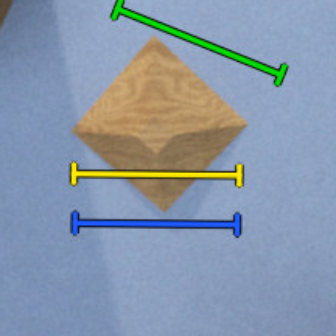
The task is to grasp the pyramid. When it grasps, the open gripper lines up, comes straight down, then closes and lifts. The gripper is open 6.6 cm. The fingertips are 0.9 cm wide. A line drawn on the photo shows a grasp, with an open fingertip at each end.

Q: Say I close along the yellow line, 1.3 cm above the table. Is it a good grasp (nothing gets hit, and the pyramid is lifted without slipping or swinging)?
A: No
